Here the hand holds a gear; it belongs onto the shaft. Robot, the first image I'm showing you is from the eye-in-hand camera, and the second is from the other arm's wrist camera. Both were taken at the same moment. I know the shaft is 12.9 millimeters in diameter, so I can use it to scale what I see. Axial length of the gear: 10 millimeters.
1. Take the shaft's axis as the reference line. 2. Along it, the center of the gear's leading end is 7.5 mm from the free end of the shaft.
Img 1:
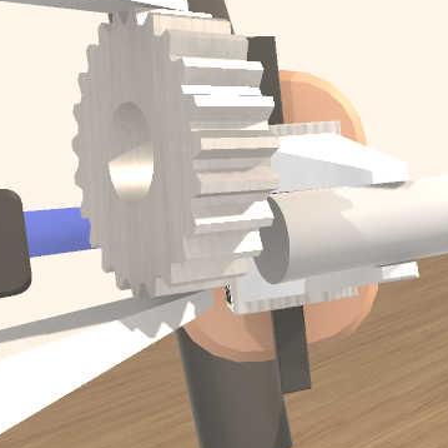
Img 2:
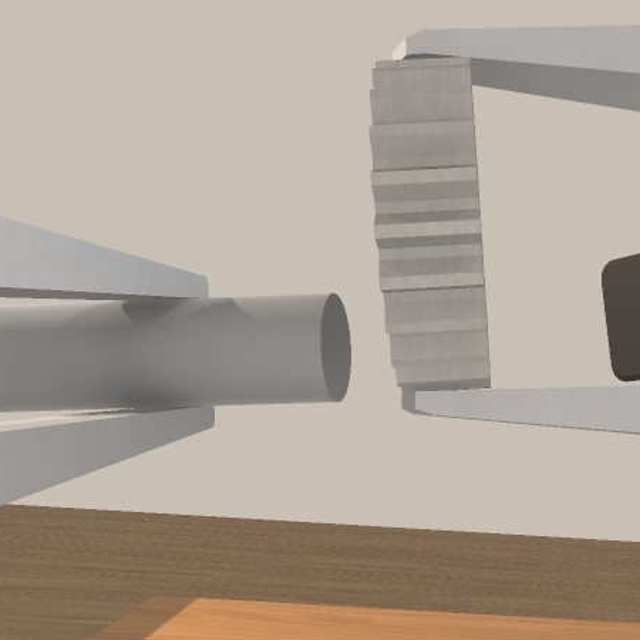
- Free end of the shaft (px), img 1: [268, 239]
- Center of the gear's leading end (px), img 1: [204, 151]
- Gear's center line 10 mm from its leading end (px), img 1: [131, 154]
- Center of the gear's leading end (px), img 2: [392, 231]
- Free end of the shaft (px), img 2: [336, 347]
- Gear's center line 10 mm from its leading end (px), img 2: [479, 227]
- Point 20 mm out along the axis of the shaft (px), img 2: [505, 341]
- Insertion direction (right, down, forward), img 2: [-1.00, 0.03, 0.07]
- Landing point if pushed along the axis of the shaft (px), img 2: [329, 234]
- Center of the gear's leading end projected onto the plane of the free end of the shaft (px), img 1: [255, 148]
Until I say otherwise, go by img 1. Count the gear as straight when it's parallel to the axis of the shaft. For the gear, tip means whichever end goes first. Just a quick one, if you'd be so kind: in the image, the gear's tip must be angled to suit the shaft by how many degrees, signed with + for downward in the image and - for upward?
-2°
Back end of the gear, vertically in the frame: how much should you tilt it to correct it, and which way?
2°, down
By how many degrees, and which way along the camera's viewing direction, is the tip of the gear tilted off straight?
7° away from the camera
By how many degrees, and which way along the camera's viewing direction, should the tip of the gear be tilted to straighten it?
7° toward the camera
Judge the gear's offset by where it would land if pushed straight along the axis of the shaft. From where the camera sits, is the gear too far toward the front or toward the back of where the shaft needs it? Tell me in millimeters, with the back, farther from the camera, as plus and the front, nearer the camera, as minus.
+1 mm
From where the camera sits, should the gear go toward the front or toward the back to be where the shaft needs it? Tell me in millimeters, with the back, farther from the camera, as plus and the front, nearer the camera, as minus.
-1 mm
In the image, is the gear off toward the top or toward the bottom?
Top
